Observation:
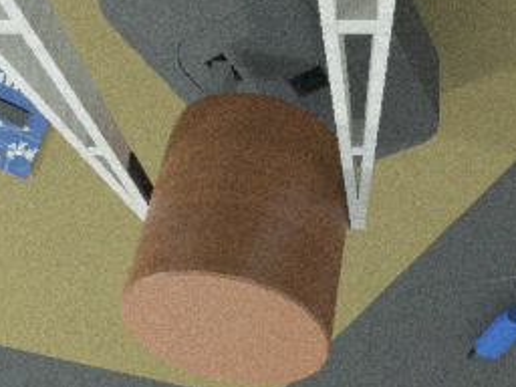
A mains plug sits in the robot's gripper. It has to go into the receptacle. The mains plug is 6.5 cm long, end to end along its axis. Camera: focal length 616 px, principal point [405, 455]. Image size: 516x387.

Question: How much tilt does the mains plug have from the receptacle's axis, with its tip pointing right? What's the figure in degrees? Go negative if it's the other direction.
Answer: 4
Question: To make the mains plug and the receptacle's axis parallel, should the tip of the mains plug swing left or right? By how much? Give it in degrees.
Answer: Left, 4 degrees
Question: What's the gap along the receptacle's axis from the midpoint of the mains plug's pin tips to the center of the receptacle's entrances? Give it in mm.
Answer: 5.7 mm
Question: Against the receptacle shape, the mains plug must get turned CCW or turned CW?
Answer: CCW
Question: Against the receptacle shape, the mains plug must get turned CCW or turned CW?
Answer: CCW
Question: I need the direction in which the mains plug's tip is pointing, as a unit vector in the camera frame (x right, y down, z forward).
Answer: [0.06, -0.92, 0.39]
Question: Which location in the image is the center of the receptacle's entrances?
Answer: [284, 93]
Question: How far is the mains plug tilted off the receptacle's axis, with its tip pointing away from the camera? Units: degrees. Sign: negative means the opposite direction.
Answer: 4
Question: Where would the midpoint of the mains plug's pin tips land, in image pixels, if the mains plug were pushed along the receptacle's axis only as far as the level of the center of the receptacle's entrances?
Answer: [276, 99]
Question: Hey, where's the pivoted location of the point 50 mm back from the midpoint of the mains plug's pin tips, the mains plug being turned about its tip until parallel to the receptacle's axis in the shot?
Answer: [255, 291]
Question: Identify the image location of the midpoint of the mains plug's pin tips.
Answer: [274, 117]
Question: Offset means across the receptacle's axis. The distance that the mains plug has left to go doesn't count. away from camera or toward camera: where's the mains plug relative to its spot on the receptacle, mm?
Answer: away from camera, 2.5 mm
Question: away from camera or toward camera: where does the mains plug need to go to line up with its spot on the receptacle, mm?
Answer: toward camera, 2.5 mm
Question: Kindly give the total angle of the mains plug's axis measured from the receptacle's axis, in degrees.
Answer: 6 degrees
